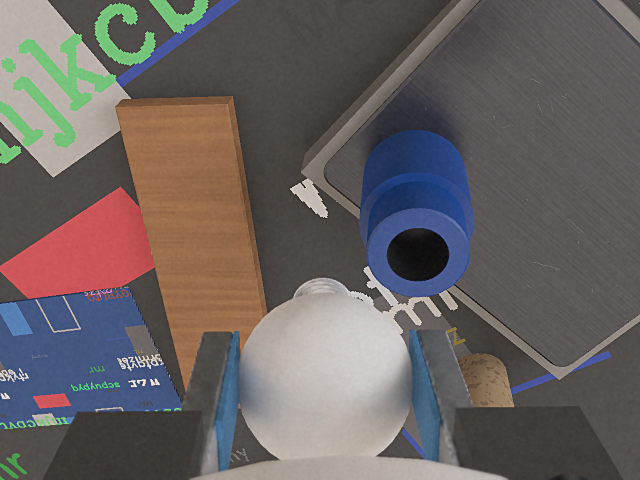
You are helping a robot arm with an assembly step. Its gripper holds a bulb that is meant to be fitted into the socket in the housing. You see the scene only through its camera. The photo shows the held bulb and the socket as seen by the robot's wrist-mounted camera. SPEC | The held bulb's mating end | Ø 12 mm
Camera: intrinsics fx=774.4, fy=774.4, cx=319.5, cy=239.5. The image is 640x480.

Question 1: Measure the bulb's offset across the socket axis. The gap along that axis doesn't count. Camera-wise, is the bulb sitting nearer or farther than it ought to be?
farther
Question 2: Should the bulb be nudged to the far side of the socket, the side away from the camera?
No
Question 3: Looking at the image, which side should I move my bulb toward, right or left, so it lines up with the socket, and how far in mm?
Right, 18.0 mm
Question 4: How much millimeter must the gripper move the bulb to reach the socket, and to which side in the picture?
18.0 mm to the right
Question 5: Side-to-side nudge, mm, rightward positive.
18.0 mm
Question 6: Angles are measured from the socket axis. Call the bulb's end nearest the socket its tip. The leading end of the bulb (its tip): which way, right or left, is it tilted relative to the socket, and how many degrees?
Left, 5.6°
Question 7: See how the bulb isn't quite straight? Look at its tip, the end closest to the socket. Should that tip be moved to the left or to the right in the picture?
Right
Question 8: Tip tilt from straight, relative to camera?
9.3° away from the camera.
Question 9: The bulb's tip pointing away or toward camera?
away
